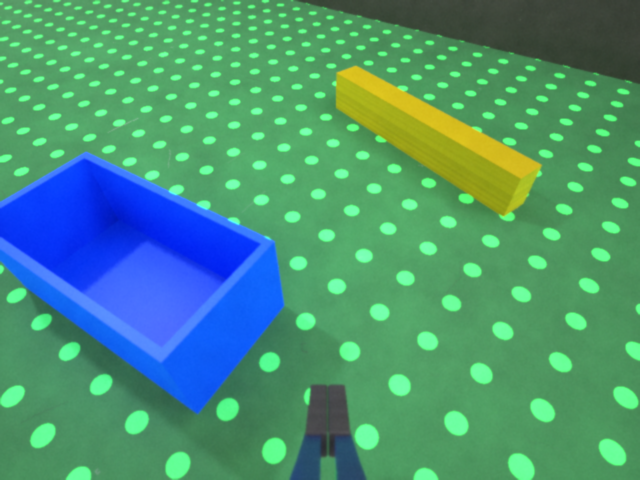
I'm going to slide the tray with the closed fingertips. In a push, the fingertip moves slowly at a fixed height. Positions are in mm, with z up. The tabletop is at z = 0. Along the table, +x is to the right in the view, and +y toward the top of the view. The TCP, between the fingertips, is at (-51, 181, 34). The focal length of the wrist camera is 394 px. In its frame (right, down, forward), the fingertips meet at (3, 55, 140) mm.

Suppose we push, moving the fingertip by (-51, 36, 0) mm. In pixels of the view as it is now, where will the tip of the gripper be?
(204, 307)

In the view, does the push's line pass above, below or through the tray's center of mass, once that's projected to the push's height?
Through it

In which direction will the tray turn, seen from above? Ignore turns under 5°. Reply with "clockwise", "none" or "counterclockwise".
none

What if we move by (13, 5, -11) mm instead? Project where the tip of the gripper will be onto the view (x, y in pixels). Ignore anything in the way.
(361, 391)

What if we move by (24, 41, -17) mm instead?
(378, 317)

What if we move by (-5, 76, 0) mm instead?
(315, 236)

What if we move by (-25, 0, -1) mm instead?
(258, 395)

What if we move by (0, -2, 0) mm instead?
(327, 401)

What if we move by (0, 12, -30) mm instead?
(327, 393)

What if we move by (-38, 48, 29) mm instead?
(227, 240)
